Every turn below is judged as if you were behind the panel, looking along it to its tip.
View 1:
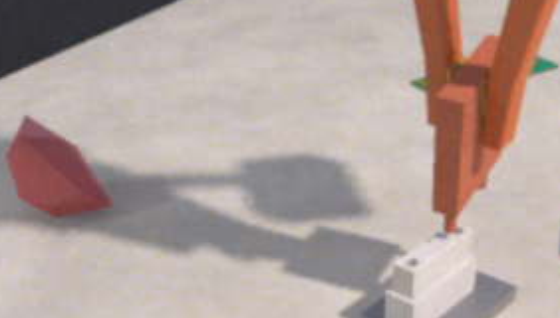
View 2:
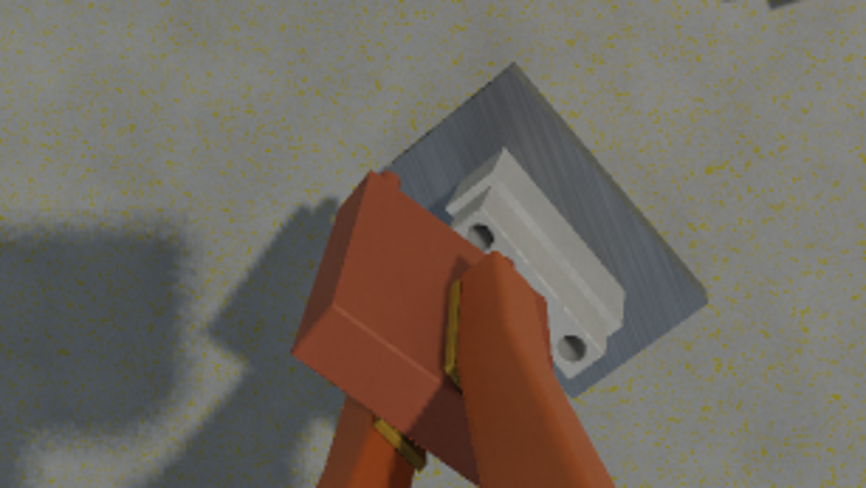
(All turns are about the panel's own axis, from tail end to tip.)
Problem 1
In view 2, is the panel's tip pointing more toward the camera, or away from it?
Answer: Away

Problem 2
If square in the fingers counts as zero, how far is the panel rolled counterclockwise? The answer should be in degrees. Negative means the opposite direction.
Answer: 11

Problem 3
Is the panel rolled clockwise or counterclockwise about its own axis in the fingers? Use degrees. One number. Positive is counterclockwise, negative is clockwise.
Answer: 11
